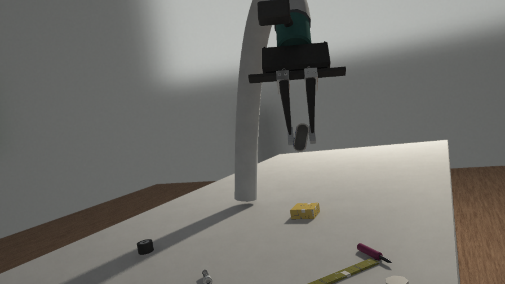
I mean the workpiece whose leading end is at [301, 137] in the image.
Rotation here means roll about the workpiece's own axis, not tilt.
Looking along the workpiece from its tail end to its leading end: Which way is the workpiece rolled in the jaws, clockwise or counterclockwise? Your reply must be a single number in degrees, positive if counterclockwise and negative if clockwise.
+14
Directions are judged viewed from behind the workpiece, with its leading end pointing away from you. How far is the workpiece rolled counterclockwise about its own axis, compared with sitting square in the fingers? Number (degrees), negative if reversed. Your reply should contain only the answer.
+14
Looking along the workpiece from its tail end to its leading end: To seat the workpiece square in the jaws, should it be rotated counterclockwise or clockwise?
clockwise
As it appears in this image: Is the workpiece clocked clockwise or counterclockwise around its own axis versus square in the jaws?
clockwise
